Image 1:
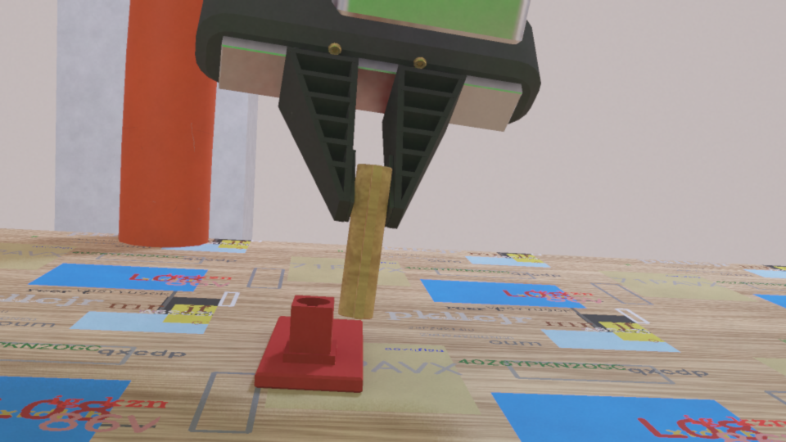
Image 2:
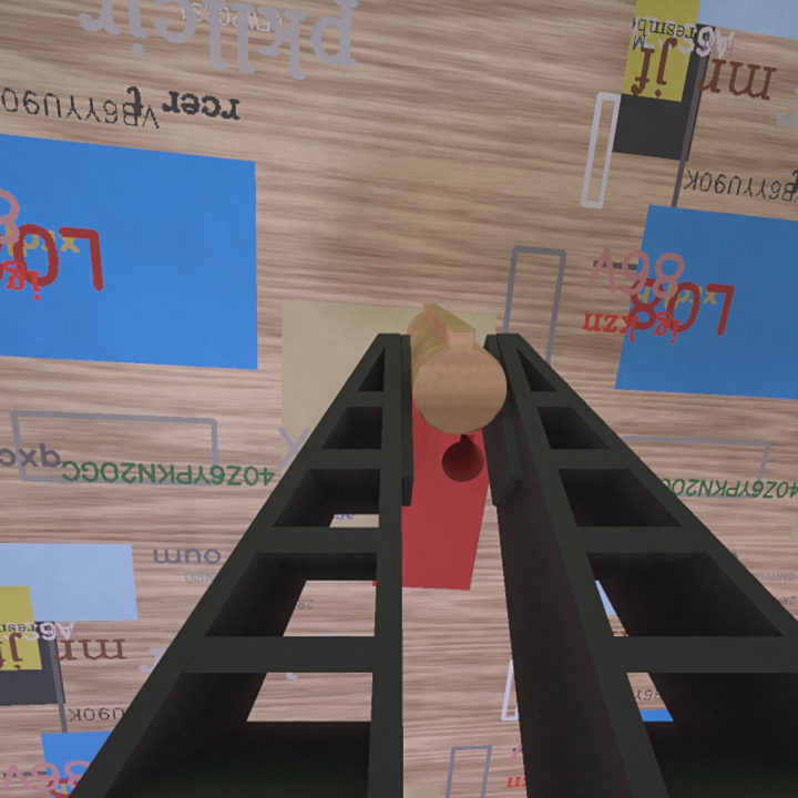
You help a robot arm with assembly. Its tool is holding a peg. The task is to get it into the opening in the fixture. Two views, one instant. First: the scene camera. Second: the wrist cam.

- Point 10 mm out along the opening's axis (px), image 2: (472, 474)
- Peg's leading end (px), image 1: (355, 316)
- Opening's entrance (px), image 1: (313, 301)

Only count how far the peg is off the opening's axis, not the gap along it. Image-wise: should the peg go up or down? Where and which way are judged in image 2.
Down

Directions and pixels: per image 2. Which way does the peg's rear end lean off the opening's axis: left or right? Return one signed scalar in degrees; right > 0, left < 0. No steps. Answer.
-5
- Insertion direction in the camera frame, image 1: [-0.06, 0.99, 0.12]
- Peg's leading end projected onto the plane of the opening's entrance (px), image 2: (426, 334)
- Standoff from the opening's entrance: 3.7 mm

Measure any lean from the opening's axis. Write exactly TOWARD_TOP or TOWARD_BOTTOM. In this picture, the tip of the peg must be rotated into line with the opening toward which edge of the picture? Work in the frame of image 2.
TOWARD_BOTTOM

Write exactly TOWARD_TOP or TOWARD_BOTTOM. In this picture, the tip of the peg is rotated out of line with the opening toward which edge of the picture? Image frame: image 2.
TOWARD_TOP
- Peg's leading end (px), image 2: (428, 334)
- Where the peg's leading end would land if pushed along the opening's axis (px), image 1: (354, 326)

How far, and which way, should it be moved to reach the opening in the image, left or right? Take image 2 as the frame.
12.2 mm right
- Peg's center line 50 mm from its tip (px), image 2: (455, 384)

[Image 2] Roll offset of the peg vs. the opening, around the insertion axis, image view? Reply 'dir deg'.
ccw 7

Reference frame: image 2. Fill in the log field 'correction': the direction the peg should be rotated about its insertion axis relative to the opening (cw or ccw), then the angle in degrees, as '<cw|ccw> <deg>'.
cw 7
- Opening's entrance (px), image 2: (463, 461)
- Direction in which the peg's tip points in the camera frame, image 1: [-0.13, 0.99, 0.00]
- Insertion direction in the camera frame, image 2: [-0.09, -0.20, 0.98]

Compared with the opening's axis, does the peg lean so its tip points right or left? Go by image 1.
Left

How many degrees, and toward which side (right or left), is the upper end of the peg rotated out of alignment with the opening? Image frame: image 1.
4° to the right
